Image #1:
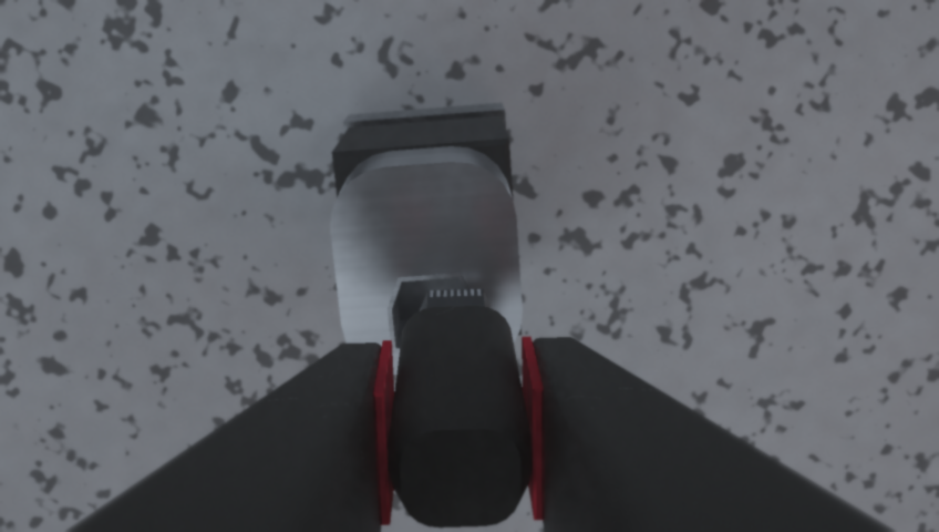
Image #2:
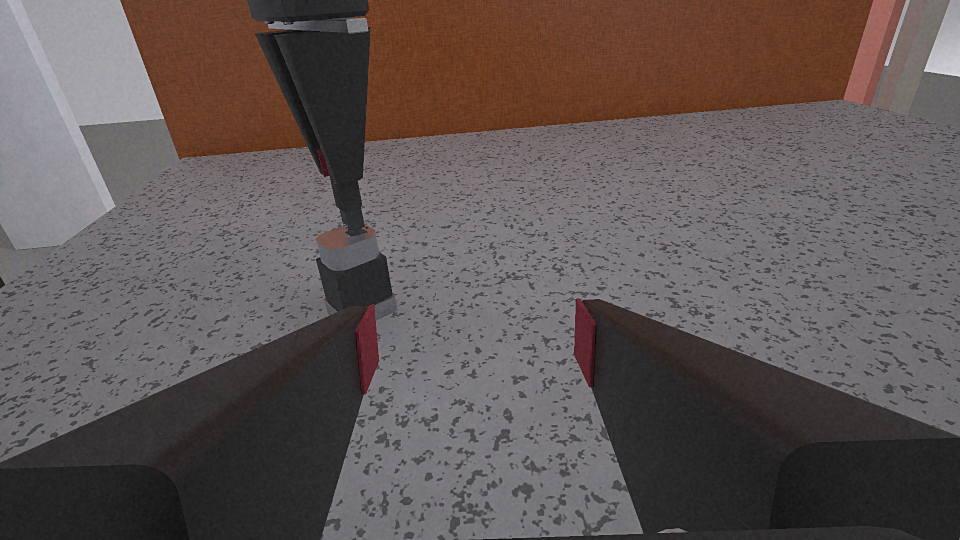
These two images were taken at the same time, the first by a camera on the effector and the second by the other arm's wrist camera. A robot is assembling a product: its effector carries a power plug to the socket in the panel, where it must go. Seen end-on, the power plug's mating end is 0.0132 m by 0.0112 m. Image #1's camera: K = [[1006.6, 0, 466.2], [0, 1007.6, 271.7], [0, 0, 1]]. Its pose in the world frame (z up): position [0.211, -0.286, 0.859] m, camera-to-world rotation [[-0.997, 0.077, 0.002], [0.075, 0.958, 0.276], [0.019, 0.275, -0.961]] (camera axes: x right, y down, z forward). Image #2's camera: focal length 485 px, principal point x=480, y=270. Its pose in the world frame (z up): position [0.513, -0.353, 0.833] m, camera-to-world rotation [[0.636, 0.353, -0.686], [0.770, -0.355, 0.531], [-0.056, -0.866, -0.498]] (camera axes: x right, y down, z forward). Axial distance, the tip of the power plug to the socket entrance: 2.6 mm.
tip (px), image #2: x=353, y=226
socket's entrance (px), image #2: x=355, y=231
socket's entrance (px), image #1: x=432, y=312
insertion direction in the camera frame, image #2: [0.06, 0.87, 0.50]
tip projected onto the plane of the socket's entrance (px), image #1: x=456, y=316

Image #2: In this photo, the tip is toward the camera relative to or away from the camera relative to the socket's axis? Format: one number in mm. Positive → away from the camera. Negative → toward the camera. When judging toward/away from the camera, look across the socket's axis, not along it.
+4.0

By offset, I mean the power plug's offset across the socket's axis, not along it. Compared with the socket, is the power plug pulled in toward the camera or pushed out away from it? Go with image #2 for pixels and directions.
Pushed out

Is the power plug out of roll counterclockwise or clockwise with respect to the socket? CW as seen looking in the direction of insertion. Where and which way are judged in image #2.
clockwise

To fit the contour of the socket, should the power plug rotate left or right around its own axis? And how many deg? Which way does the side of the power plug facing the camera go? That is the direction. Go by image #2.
right, 2.9°
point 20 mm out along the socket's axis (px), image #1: x=431, y=353
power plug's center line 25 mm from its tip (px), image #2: x=346, y=192
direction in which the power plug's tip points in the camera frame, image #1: [-0.02, -0.27, 0.96]
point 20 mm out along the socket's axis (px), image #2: x=350, y=204

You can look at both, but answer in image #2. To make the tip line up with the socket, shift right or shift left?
right
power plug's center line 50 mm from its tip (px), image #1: x=460, y=451
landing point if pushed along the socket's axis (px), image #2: x=354, y=229
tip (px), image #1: x=456, y=320

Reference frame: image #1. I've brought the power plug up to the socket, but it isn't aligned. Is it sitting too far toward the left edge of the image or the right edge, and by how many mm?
The right edge, 4.0 mm

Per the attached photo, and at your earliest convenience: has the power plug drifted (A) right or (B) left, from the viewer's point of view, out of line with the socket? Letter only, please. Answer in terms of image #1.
A
